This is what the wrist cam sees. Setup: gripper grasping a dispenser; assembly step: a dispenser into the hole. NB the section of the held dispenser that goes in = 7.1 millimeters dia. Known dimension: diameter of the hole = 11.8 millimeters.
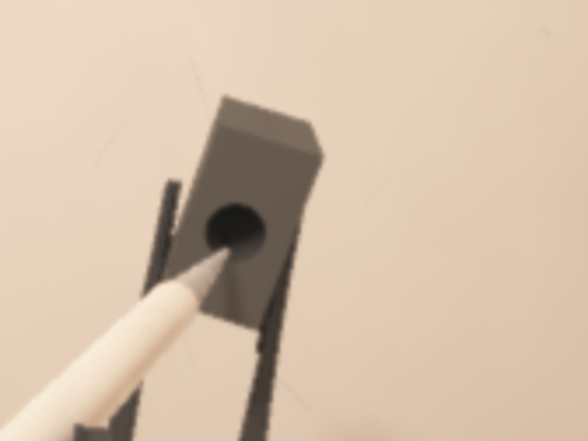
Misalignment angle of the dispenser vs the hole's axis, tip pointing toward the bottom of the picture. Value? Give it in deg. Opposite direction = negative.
1
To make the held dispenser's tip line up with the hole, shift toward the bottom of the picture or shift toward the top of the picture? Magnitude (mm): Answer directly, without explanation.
3.4 mm up
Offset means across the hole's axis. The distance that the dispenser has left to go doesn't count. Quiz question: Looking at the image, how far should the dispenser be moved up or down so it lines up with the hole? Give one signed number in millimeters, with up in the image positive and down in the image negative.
+3.4 mm
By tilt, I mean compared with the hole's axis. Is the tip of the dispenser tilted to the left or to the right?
The tip is tilted to the right.
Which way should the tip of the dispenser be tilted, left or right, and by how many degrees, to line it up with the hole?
Left, 12 degrees
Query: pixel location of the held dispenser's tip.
(225, 252)
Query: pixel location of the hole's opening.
(235, 232)
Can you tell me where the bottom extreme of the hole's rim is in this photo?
(233, 261)
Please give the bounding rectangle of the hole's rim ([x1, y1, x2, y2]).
[204, 203, 266, 261]
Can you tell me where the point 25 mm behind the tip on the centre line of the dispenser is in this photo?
(194, 283)
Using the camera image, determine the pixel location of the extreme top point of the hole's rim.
(237, 203)
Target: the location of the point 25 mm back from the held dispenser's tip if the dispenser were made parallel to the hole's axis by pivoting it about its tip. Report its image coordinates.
(224, 289)
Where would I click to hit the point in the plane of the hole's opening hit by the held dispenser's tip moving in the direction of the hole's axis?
(225, 249)
